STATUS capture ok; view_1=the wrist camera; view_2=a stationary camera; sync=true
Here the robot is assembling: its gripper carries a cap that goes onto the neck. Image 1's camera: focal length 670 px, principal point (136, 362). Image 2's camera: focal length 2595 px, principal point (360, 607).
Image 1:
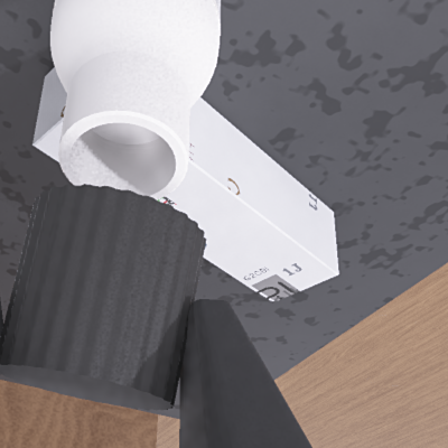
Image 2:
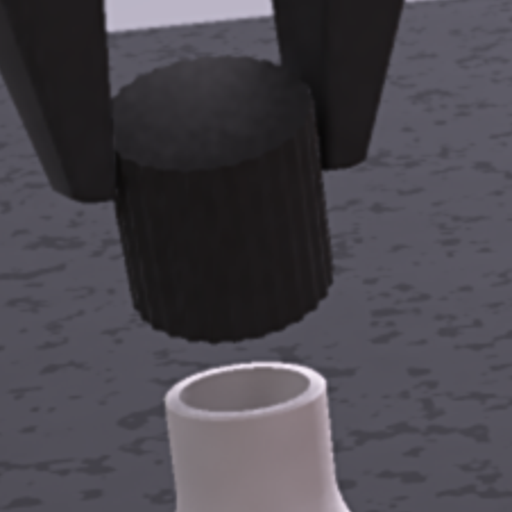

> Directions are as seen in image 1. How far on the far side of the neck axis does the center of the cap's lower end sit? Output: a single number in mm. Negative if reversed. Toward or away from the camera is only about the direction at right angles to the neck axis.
-1.9
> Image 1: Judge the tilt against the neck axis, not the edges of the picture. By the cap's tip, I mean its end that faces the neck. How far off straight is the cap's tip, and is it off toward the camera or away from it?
17°, toward the camera
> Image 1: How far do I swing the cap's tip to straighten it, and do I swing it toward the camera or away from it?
17°, away from the camera
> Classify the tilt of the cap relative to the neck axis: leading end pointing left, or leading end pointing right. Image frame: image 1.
Right
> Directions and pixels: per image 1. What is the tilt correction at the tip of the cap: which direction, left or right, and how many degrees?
Left, 7°
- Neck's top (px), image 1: (122, 163)
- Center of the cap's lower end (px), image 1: (119, 226)
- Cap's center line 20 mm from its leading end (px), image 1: (96, 332)
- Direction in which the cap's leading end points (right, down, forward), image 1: [0.20, -0.96, 0.18]
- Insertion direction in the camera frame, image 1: [0.07, -0.89, 0.45]
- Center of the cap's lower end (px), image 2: (232, 282)
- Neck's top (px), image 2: (244, 388)
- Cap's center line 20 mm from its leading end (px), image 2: (215, 171)
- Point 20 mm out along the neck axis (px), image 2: (230, 264)
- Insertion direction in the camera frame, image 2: [0.09, 0.91, 0.41]
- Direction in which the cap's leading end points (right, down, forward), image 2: [0.10, 0.74, 0.67]
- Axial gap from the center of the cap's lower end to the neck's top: 16.6 mm
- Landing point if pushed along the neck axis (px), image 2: (244, 384)
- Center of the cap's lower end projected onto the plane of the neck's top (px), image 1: (126, 157)
